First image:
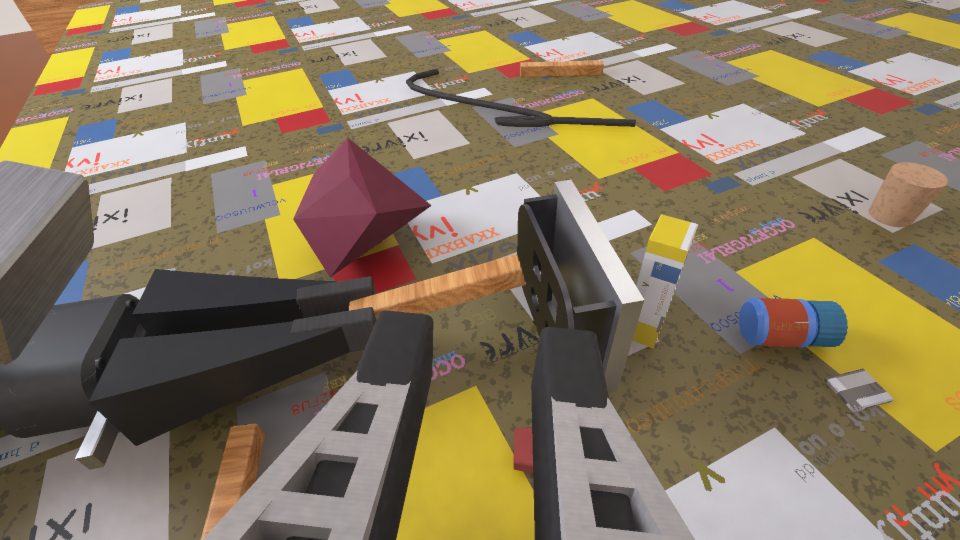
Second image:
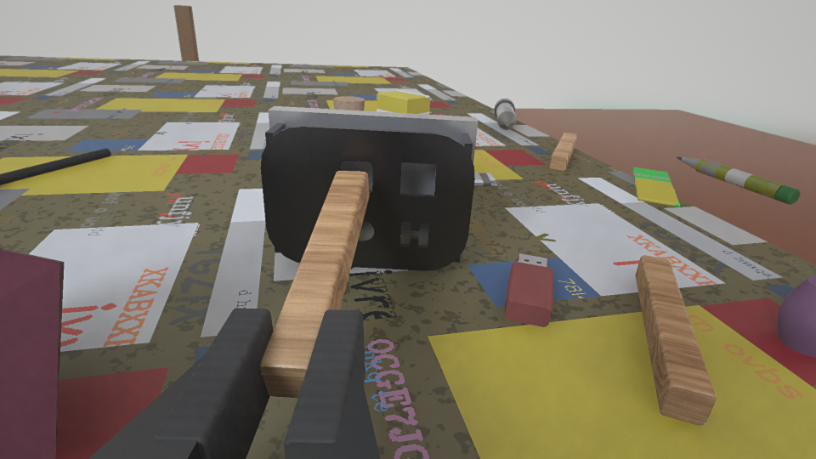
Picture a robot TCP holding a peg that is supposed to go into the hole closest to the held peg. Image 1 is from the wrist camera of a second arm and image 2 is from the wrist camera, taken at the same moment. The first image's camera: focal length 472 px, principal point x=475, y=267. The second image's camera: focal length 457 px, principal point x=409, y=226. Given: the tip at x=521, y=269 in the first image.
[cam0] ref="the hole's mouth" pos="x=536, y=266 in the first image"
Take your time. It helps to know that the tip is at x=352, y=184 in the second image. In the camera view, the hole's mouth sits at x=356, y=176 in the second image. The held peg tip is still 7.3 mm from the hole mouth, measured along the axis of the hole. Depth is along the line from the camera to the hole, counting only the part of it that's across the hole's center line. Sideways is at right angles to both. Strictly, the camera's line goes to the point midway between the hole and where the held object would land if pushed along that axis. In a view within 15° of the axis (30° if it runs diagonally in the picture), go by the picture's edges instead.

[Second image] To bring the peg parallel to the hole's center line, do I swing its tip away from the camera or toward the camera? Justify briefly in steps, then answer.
If it were straight, the peg would be seen about 21° from end-on
It's seen about 33° from end-on
Its back end leans 33 - 21 = 12° away from the camera, so its tip points toward the camera
Answer: Away

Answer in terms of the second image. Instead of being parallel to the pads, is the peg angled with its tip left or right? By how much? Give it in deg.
3 degrees right

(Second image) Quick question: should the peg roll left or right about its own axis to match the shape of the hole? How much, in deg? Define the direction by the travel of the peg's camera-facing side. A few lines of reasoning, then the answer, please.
Across its tip, its midline runs from x=338, y=184 to x=367, y=185
Matched to the hole, that would run from x=338, y=183 to x=367, y=185
So it's rolled about 2° left
Answer: 2 degrees right

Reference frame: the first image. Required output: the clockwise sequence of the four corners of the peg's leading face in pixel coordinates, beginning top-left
x=516, y=253, x=521, y=268, x=525, y=285, x=521, y=269

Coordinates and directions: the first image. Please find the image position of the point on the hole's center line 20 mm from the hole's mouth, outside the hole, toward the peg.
x=494, y=273

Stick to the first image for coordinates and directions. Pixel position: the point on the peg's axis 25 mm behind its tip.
x=470, y=283

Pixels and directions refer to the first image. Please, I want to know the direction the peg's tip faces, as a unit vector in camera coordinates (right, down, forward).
[0.96, -0.27, -0.07]

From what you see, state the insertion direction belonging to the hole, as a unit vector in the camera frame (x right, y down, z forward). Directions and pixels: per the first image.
[0.98, -0.16, 0.10]

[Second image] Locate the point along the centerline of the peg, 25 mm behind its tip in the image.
x=339, y=225

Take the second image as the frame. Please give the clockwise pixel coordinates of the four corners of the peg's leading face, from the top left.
x=336, y=171, x=366, y=172, x=368, y=197, x=339, y=196

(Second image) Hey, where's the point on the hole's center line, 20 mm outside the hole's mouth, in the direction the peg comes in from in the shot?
x=349, y=195

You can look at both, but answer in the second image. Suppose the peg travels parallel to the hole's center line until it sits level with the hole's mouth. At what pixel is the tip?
x=355, y=178

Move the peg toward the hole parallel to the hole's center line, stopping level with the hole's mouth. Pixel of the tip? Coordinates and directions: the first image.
x=536, y=266

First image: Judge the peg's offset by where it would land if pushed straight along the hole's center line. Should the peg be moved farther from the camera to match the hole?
No

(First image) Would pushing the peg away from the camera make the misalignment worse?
Yes

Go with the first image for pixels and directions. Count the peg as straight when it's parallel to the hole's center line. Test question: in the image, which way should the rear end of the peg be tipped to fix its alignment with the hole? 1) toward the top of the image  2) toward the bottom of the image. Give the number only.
1

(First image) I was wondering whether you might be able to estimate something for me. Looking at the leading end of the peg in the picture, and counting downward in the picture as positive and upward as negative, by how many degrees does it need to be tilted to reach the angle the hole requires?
+6°
